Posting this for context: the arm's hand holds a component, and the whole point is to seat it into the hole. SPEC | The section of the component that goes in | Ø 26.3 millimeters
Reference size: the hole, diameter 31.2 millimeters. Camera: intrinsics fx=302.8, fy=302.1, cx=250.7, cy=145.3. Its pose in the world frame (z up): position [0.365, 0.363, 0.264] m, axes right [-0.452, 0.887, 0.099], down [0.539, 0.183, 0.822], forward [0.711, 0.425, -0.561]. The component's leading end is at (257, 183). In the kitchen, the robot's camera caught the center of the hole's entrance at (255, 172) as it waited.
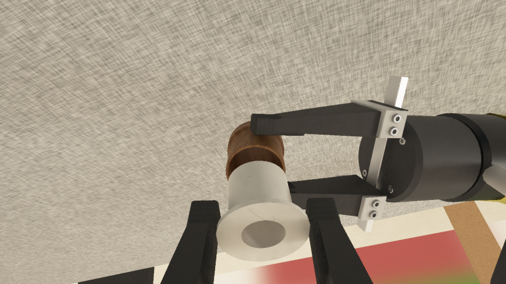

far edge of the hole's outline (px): (255, 195)
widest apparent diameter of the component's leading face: 59 px
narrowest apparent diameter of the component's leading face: 42 px
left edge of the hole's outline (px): (228, 172)
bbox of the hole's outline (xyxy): [228, 147, 283, 195]
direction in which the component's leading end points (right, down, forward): [-0.07, -0.60, 0.79]
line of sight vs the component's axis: 45°
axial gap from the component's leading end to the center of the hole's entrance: 33 mm
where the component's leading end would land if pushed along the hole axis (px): (257, 151)
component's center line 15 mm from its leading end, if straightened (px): (257, 202)
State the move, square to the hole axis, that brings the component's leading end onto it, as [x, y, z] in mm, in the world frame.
[10.3, 3.6, 6.5]
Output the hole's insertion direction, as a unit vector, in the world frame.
[0.42, 0.33, -0.84]
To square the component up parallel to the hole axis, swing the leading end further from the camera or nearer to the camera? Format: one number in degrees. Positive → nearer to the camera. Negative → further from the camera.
-13
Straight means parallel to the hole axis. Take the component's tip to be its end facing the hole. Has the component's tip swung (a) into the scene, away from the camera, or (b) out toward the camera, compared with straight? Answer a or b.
b
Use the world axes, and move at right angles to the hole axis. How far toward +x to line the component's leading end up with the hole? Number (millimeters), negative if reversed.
10
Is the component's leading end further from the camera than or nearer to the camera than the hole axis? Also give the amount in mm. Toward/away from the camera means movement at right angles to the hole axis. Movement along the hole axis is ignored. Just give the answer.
nearer, 13 mm
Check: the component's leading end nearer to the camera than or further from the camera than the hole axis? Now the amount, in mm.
nearer, 13 mm
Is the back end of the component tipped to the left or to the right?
right
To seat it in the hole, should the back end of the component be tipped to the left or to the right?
left
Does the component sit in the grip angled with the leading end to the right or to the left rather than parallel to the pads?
left
